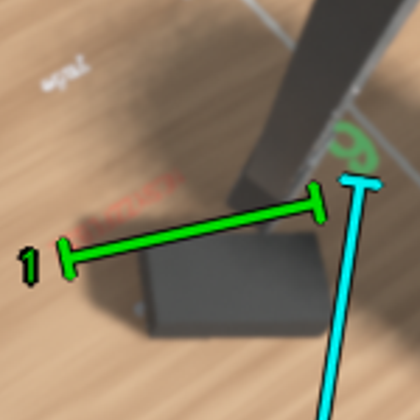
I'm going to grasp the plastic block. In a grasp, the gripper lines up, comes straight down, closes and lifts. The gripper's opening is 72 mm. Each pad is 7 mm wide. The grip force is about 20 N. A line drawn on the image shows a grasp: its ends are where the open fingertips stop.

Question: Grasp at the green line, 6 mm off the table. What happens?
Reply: It slips out as the fingers close.
